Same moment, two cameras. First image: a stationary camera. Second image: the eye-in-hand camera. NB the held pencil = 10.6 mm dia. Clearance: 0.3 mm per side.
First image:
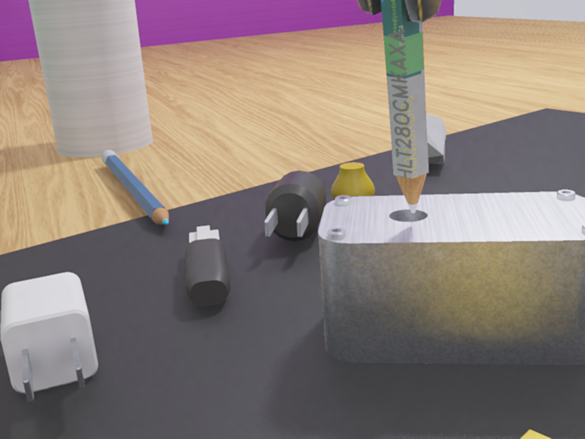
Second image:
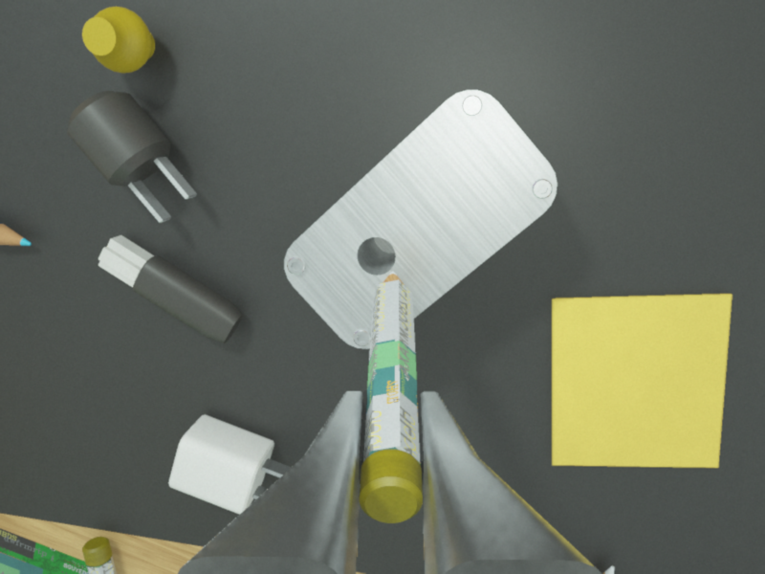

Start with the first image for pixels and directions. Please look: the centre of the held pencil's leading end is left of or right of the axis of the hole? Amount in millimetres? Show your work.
Leading end at (413, 212), hole at (408, 215)
Gap along the axis ≈ 3.3 mm
Pushed straight in, it lands at (413, 223)
Its miss has a component of 5.0 px right
Scale that way ≈ 3.54 px/mm
Offset = 5.0 / 3.54 = 1.4 mm
=> 1.4 mm right
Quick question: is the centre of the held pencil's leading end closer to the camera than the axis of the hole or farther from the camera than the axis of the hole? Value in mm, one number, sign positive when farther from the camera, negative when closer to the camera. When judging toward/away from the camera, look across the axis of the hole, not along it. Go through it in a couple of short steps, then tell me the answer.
The first image: leading end at (413, 212), hole at (408, 215)
The second image: leading end at (392, 273), hole at (376, 256)
Let g be the gap along the axis, d the offset away from the first image's camera, and s the offset to the right in the first image
s ≈ 1.4 mm
In the first image it looks 0.9 mm out along the axis: 0.94 g + 0.34 d = 0.9
In the second image it looks 6.5 mm across the axis (right is positive): -0.97 d + 0.24 s = 6.5
Solving: g = 3.3 mm, d = -6.4 mm
=> -6.4
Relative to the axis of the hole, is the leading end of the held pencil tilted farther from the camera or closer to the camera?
farther
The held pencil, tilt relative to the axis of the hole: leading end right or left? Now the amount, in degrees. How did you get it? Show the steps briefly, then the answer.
Leading end at (413, 212)
50 mm back along its center line: (403, 39)
If it were straight, that would be at (411, 27)
The difference has a component of 8.2 px left
At about 4.09 px/mm, that's 8.2 / 4.09 = 2.0 mm
Its tail end leans asin(2.0 / 50) = 2° that way, so its leading end points right
=> 2° right
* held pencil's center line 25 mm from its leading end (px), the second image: (392, 318)
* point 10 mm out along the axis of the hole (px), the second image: (370, 264)
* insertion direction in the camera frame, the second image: [0.15, -0.28, 0.95]
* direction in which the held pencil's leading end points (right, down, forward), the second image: [0.01, -0.48, 0.88]
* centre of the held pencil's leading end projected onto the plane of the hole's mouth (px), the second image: (394, 270)
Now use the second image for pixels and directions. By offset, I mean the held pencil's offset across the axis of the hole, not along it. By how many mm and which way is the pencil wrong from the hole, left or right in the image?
5.2 mm right
